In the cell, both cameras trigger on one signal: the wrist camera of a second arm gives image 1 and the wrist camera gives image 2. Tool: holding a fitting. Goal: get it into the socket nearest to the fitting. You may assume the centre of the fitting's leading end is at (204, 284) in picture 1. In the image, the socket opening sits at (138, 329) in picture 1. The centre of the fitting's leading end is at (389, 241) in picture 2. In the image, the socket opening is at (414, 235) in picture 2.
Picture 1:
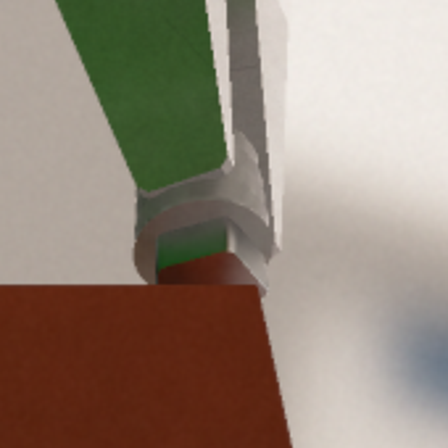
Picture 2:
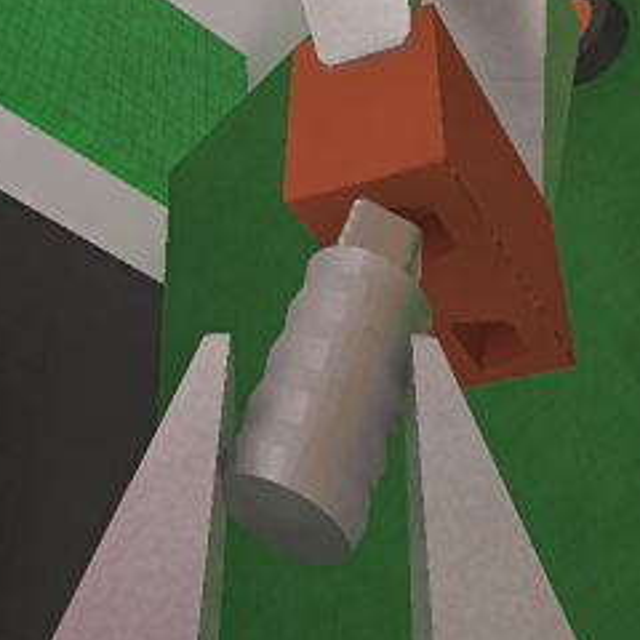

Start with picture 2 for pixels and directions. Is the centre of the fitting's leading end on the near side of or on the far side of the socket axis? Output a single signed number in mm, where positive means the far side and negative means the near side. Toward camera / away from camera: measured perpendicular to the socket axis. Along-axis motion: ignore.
-9.6
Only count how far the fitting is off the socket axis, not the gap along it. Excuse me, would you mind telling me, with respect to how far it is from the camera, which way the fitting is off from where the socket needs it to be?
Too near the camera
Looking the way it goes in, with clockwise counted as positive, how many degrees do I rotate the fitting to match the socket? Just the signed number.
-23
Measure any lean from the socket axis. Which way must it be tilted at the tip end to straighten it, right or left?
left
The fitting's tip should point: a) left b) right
a
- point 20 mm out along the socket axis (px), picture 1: (126, 214)
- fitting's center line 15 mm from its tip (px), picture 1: (200, 227)
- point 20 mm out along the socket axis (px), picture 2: (421, 370)
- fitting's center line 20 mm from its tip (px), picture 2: (336, 380)
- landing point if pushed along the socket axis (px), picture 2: (388, 196)
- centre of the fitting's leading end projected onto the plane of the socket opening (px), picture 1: (211, 328)
